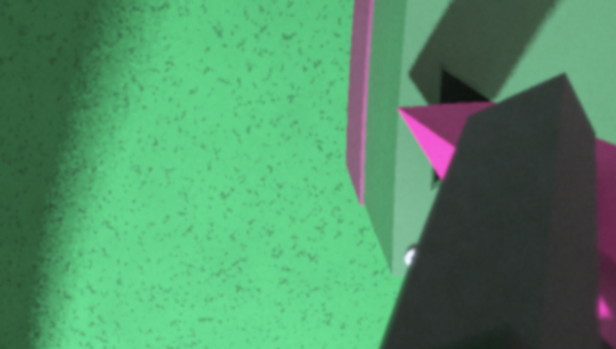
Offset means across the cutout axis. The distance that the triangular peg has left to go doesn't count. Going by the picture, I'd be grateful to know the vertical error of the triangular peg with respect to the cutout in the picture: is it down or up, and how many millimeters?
Up, 1.3 mm

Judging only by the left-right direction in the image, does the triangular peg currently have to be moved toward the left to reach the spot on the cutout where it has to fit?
No

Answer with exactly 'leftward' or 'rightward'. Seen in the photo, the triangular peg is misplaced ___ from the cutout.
leftward

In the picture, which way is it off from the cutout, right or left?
left

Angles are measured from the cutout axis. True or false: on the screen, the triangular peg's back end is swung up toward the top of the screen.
True

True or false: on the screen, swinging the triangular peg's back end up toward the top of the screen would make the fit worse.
True

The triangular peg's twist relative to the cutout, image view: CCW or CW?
CCW

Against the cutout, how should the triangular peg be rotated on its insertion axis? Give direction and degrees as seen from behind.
Clockwise 34°
